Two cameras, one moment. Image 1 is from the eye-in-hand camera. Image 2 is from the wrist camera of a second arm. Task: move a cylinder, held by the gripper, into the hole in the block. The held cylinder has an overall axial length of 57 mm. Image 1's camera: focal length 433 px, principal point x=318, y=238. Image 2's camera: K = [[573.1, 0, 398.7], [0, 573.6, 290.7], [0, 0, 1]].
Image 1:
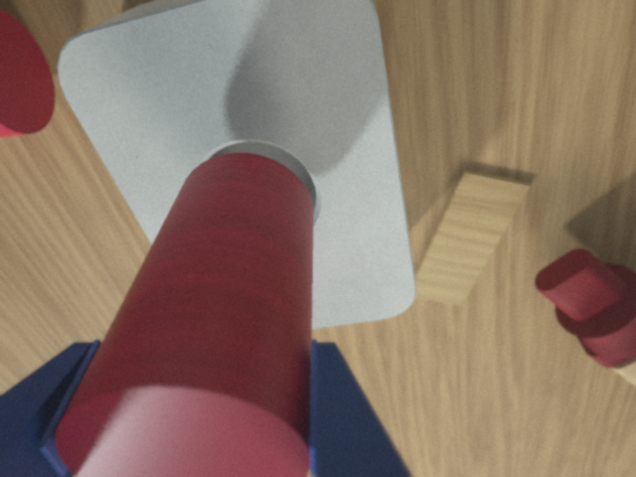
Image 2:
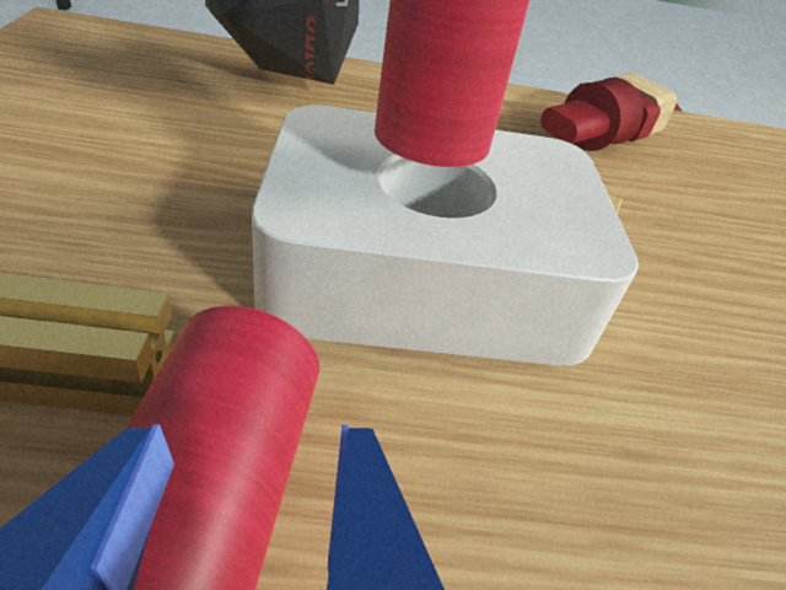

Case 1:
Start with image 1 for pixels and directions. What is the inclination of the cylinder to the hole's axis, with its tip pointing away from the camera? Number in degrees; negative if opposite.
1
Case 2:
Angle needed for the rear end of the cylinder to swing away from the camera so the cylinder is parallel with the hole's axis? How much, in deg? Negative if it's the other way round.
1
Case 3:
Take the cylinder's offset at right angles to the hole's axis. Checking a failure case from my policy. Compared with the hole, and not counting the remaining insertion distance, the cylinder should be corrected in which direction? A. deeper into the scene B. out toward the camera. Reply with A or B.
A
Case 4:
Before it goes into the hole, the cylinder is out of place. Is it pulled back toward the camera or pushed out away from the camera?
Pulled back
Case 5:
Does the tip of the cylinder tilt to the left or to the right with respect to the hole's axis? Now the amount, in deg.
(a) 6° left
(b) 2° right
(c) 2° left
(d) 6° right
c
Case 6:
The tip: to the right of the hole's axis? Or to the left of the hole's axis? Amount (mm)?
left, 1.2 mm
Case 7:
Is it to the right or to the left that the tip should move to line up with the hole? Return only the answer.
right
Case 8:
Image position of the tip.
x=246, y=214
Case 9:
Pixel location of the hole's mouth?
x=256, y=200
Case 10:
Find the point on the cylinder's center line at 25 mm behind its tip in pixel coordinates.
x=228, y=287
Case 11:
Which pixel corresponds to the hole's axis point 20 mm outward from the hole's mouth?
x=242, y=247
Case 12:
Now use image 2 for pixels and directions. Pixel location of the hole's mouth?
x=437, y=181
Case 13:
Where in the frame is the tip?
x=432, y=137
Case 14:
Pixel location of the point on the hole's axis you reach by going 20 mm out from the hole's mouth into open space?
x=452, y=114
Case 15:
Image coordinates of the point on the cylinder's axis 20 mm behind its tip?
x=447, y=61
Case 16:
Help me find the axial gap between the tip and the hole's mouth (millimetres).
12.4 mm
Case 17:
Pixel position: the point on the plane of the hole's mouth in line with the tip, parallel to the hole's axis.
x=424, y=178
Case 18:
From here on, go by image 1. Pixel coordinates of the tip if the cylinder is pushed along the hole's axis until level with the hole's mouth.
x=255, y=187
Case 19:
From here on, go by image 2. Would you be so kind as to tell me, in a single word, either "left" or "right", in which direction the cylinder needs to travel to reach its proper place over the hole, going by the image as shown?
right
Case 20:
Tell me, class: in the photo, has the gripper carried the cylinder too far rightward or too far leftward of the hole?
It has carried it too far leftward.
